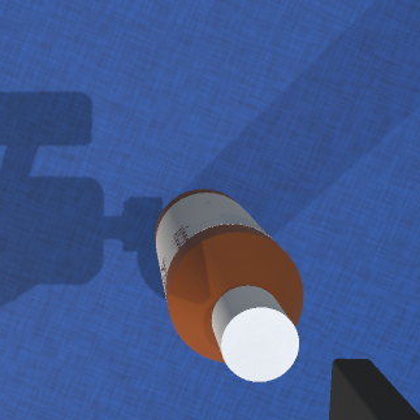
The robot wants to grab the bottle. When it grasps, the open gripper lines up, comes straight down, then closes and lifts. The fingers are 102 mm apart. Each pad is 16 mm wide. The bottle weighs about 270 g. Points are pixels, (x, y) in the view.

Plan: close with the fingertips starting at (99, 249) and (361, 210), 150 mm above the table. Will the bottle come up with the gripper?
No.
